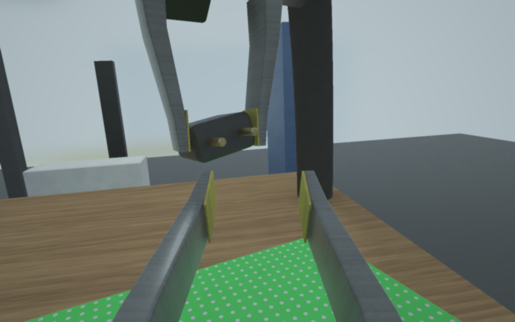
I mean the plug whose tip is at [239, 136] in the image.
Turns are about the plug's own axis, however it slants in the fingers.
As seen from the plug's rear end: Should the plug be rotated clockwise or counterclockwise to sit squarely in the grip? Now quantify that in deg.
Counterclockwise, 12.9°
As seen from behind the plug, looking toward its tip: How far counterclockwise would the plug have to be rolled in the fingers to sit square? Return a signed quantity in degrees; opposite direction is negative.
12.9
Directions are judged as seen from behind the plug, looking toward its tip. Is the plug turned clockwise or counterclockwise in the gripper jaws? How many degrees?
Clockwise, 12.9°
